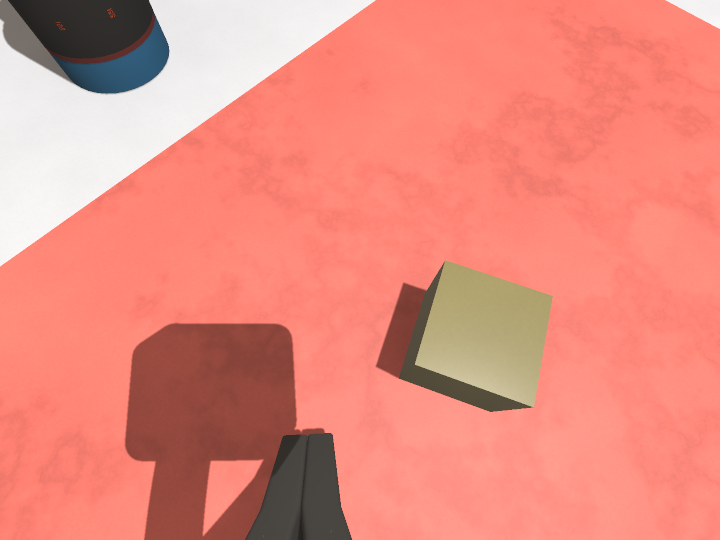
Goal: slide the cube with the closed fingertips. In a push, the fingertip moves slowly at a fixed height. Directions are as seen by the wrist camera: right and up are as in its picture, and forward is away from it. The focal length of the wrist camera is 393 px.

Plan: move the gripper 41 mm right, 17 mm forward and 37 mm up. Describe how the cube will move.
It slides, and turns clockwise by about 35° (seen from above).
